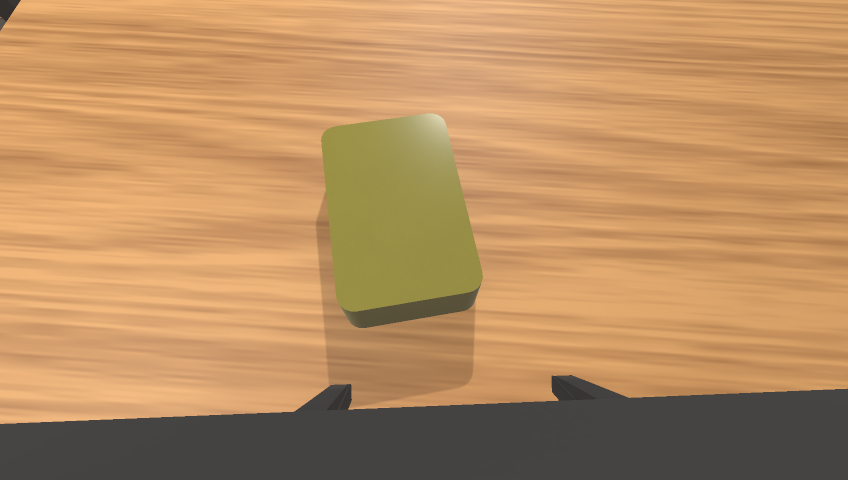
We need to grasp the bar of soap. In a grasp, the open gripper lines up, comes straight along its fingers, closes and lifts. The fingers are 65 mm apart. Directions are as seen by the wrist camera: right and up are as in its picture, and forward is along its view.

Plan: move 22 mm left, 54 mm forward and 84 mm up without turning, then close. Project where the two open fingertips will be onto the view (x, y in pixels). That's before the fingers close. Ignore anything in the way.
(322, 160) and (468, 156)

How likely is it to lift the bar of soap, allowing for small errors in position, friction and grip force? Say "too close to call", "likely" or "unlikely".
too close to call

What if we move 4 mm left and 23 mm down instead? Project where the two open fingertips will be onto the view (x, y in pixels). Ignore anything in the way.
(337, 463) and (537, 454)

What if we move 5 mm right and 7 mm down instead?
(367, 413) and (567, 405)

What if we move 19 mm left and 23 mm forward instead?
(310, 370) and (482, 364)

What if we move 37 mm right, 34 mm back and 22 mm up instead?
(479, 348) and (739, 338)

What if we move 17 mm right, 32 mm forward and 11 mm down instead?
(408, 392) and (572, 385)

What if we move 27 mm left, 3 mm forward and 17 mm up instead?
(271, 336) and (468, 328)
